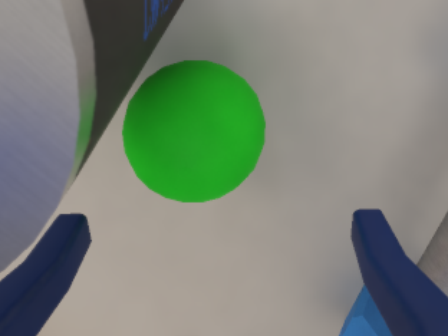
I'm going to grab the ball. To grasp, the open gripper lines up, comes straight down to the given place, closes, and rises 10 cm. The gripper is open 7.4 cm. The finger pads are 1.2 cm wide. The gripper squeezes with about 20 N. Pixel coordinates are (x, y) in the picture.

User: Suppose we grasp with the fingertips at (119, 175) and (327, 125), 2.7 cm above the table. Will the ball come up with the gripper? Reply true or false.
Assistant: true
